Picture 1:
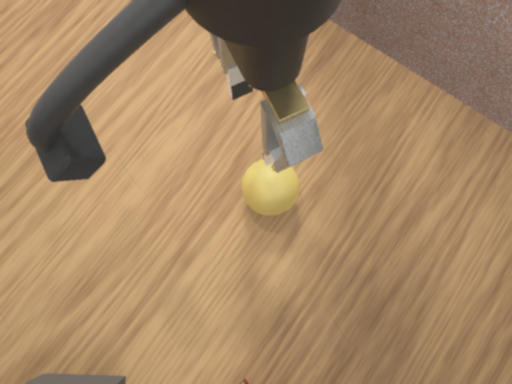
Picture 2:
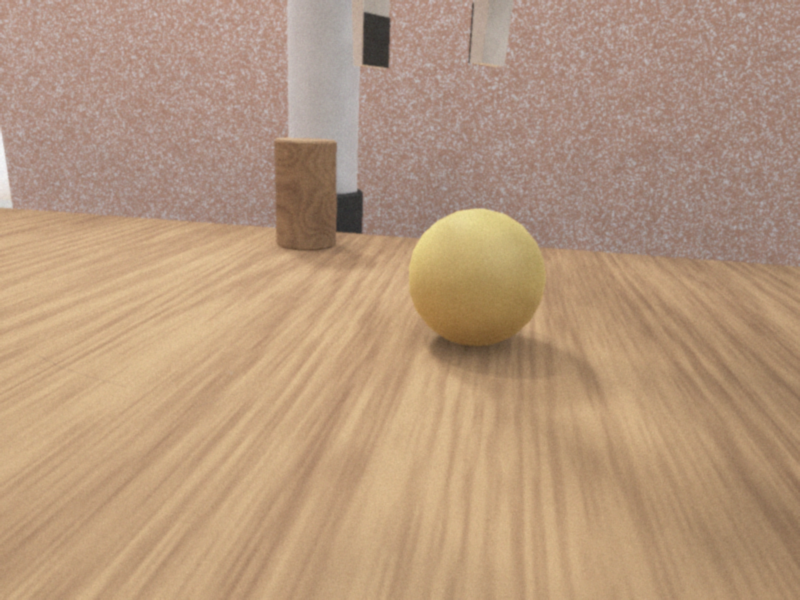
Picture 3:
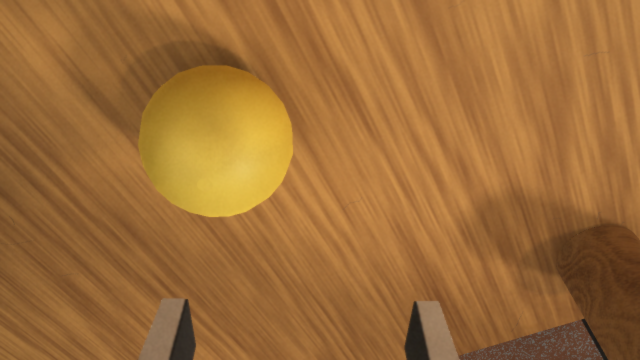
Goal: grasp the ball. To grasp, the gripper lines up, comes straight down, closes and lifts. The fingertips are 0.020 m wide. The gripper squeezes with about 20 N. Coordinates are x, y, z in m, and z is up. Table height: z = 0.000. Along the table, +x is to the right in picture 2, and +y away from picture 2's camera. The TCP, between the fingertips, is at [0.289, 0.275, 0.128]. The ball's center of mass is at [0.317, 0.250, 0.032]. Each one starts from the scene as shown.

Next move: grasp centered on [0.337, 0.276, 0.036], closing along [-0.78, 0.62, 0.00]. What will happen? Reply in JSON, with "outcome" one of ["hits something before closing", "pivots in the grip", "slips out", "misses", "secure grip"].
{"outcome": "slips out"}

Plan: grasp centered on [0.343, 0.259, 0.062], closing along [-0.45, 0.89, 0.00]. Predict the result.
The fingers miss it, and close on air.
